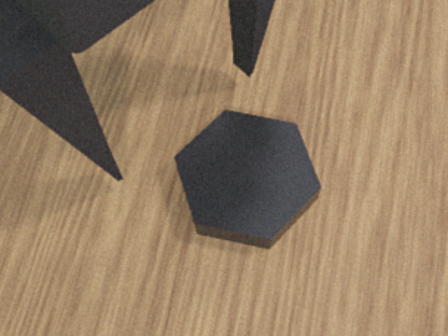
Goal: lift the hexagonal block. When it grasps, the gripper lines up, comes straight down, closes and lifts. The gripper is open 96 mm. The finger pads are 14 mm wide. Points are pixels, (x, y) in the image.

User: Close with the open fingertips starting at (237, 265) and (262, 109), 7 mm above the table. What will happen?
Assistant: It's held firmly, and lifts cleanly.
